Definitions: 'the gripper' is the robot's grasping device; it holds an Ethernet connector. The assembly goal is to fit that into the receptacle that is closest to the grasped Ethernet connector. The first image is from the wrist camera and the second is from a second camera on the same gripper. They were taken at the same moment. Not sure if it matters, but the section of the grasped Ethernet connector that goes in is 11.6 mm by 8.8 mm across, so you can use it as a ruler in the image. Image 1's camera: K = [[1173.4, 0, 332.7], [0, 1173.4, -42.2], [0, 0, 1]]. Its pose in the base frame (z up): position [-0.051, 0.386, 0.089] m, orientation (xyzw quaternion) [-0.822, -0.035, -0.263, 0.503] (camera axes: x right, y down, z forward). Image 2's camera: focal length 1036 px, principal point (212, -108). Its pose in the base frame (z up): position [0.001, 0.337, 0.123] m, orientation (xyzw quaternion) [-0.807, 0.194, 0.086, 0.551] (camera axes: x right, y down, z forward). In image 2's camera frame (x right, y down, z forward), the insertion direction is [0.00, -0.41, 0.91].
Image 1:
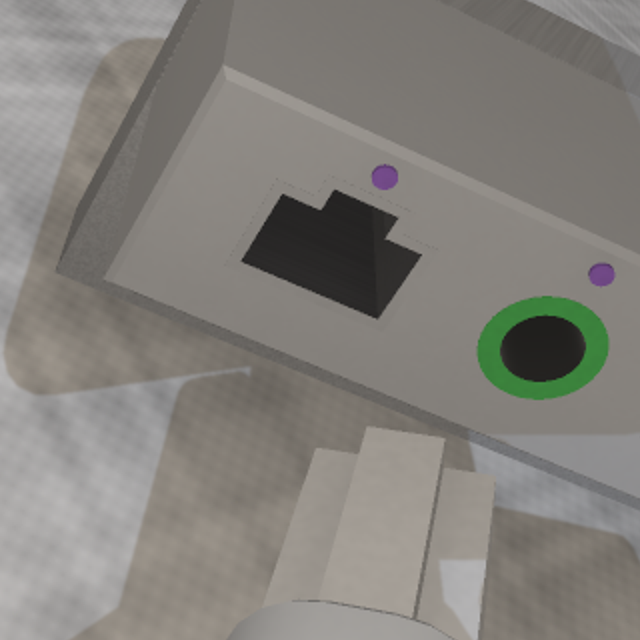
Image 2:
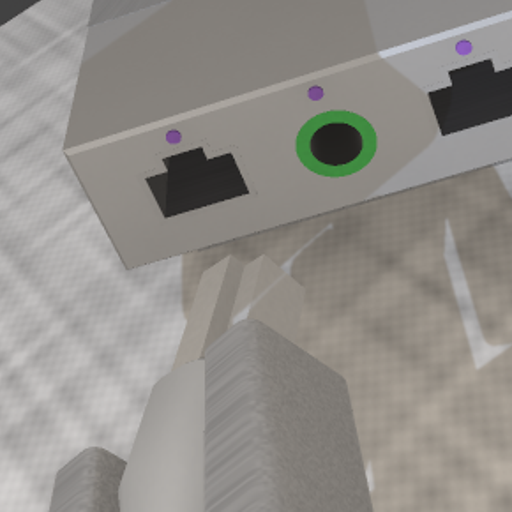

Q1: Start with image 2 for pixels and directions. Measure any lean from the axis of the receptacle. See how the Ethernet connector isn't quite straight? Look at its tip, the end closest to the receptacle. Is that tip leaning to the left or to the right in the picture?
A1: Right
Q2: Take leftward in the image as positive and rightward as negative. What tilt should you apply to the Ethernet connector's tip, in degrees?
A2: 14°
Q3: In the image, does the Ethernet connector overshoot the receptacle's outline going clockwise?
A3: No.
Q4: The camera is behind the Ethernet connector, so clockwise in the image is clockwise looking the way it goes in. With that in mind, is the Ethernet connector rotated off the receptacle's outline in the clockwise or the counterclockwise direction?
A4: It's rotated off in the counterclockwise direction.
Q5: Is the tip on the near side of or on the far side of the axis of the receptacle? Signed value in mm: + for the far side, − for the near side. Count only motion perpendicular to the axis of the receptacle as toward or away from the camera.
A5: -0.4
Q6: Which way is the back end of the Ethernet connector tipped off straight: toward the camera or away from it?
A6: The back end is tipped away from the camera.
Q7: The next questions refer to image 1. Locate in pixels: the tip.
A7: (403, 501)
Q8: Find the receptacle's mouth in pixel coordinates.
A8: (331, 257)
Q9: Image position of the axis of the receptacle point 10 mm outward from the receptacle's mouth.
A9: (331, 348)
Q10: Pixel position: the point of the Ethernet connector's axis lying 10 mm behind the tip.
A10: (376, 625)
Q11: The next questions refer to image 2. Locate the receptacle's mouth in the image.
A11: (197, 185)
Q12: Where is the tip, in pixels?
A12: (251, 290)
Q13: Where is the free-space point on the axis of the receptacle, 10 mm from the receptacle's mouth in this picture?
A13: (196, 239)
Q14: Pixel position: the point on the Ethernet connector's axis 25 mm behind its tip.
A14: (197, 496)
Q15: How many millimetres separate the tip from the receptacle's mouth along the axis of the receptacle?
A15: 18.9 mm
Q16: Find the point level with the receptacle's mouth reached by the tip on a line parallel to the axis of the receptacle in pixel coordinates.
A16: (247, 183)
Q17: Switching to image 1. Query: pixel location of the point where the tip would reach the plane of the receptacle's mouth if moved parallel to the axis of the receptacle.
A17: (390, 305)
